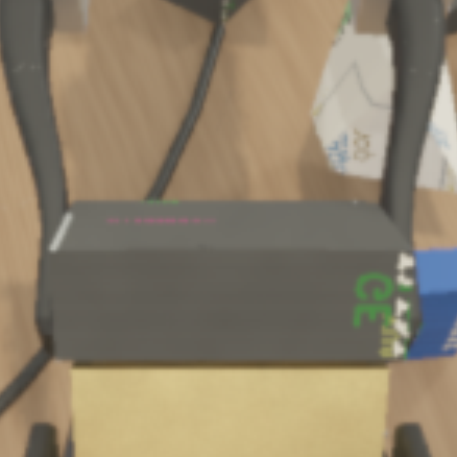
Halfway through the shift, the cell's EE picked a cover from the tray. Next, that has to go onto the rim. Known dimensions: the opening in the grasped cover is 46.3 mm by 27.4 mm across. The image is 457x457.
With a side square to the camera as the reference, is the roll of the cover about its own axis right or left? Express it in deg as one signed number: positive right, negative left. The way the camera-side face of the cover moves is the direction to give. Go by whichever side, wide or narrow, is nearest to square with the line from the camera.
2
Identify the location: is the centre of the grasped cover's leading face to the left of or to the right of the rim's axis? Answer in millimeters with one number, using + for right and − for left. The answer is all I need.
0
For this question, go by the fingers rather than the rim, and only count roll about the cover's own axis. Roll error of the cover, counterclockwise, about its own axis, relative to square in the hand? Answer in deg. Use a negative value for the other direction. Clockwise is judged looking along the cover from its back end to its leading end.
0
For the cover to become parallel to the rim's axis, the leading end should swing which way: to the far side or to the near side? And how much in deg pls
0 deg
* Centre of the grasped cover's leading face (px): (227, 325)
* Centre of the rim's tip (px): (227, 337)
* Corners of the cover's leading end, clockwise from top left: (76, 295), (371, 295), (406, 361), (55, 362)
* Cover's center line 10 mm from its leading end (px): (228, 262)
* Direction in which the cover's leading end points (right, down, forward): [0.00, 0.93, 0.38]
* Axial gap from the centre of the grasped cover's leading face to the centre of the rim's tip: 2 mm
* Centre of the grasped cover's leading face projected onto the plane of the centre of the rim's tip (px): (227, 337)
